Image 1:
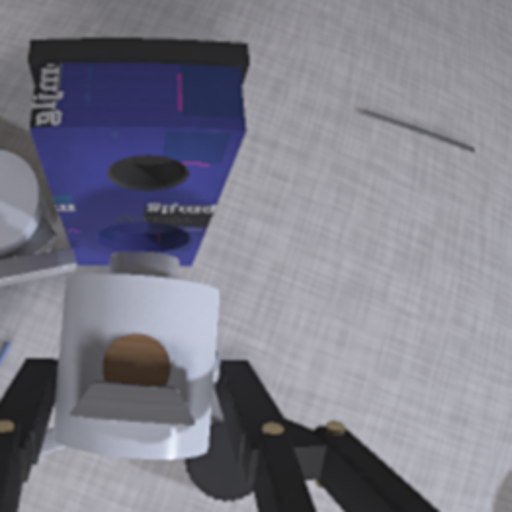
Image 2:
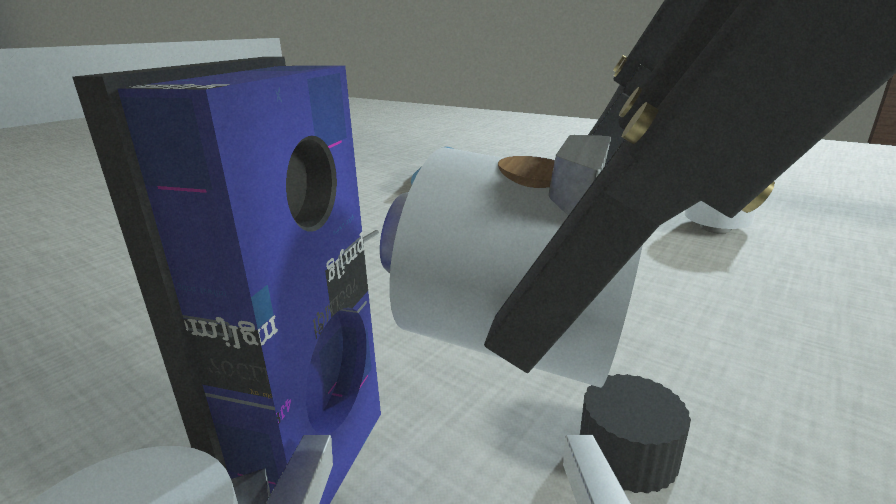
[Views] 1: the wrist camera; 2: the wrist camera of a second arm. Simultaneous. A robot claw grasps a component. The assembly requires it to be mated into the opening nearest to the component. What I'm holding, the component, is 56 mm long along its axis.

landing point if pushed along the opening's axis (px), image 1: (145, 189)
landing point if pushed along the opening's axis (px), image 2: (318, 225)
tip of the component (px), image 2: (397, 232)
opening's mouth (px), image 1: (148, 174)
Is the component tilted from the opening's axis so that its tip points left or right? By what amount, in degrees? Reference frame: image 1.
4° right
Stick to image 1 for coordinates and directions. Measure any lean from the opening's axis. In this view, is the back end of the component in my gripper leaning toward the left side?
Yes
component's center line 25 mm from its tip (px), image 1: (138, 341)
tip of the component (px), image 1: (144, 258)
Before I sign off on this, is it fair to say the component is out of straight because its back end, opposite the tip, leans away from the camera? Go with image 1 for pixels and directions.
Yes
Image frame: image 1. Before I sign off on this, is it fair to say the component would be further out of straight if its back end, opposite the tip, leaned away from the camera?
Yes
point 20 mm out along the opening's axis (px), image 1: (147, 237)
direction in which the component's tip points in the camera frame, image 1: [0.08, -0.99, 0.12]
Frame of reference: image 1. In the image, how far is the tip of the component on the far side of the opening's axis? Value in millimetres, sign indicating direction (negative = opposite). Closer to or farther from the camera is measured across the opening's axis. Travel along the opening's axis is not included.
11.0
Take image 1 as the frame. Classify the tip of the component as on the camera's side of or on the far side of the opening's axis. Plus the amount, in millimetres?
11.0 mm to the far side
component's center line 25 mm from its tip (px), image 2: (492, 254)
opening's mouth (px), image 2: (313, 184)
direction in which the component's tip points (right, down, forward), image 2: [-0.94, -0.22, 0.27]
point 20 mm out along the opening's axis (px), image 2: (385, 189)
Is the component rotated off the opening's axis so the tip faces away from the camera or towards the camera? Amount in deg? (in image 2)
1° away
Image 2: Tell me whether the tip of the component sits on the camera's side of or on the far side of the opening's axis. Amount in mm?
3.5 mm to the far side
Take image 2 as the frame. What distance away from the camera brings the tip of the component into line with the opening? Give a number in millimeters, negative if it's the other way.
-3.5
